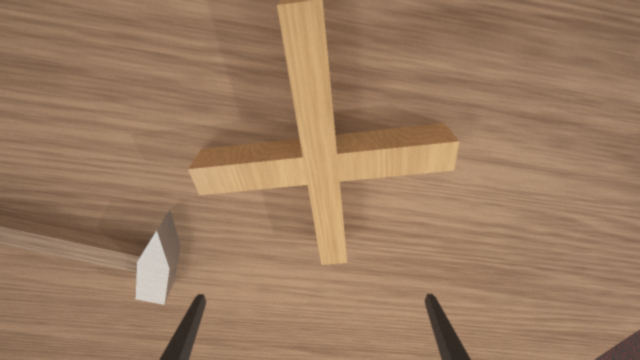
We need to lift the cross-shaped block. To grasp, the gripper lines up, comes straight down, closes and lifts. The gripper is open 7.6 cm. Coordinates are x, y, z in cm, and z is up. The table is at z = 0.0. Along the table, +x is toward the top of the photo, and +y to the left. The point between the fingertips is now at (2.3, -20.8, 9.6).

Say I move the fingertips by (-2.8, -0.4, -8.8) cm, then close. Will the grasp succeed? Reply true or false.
true

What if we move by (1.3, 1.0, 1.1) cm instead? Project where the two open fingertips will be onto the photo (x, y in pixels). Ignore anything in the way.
(149, 305) and (411, 305)

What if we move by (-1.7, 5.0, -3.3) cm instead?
(127, 256) and (290, 255)

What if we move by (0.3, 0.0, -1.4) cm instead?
(215, 259) and (415, 259)

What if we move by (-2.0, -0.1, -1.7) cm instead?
(230, 288) and (406, 288)
